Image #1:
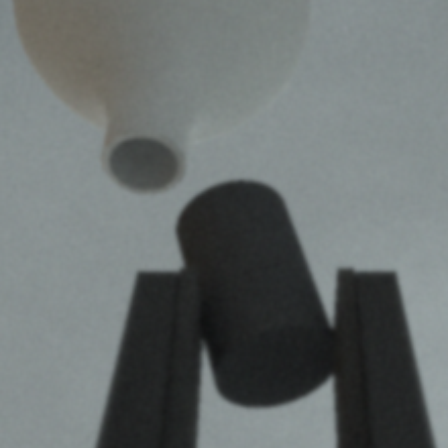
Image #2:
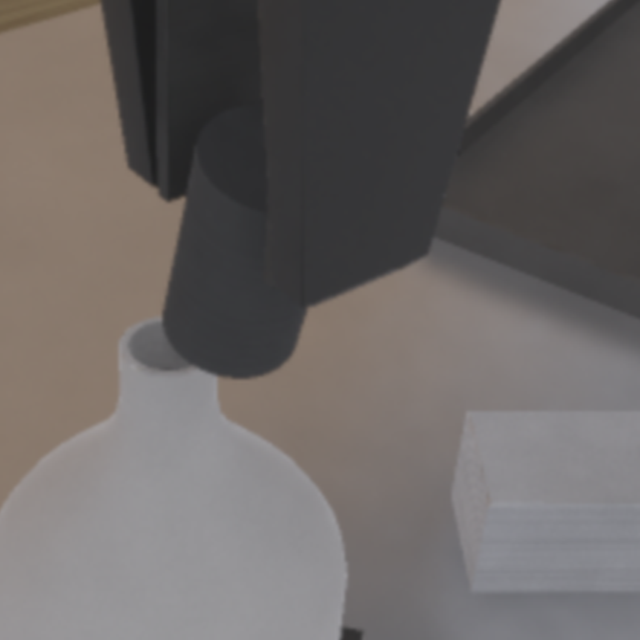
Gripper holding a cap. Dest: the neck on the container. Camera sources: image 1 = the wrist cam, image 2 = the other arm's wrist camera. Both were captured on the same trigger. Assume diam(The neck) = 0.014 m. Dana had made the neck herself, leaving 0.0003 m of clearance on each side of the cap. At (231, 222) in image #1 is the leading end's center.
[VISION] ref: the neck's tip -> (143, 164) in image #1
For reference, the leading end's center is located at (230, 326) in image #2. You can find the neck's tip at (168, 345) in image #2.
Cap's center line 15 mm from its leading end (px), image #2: (251, 246)
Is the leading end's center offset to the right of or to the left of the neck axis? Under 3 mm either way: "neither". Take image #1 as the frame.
Right
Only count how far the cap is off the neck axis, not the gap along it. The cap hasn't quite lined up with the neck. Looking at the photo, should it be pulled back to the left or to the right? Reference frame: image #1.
It should be pulled back to the left.
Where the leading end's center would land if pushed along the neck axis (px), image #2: (227, 402)
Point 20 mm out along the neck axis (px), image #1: (132, 252)
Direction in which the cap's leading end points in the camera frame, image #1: [-0.24, -0.74, 0.63]
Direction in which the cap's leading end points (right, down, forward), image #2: [-0.19, 0.58, 0.79]
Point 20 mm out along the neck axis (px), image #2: (169, 225)
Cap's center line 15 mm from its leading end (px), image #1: (253, 292)
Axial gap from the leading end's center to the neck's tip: 13 mm
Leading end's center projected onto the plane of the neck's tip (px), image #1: (233, 167)
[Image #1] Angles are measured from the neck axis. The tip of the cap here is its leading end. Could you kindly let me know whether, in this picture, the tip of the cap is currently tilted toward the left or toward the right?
The tip is tilted toward the left.
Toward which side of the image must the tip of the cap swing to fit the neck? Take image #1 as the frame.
Right
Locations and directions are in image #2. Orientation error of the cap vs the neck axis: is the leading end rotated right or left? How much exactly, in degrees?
8° left
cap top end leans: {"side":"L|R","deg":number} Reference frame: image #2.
{"side":"R","deg":8}
